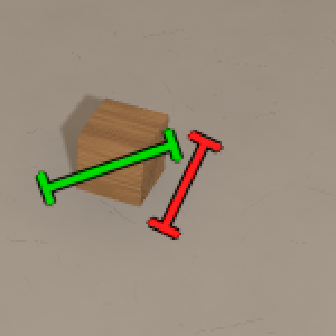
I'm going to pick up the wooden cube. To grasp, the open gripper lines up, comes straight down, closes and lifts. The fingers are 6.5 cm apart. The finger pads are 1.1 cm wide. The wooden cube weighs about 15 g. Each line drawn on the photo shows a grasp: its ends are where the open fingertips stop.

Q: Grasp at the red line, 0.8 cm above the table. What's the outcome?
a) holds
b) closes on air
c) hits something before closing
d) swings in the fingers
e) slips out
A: b
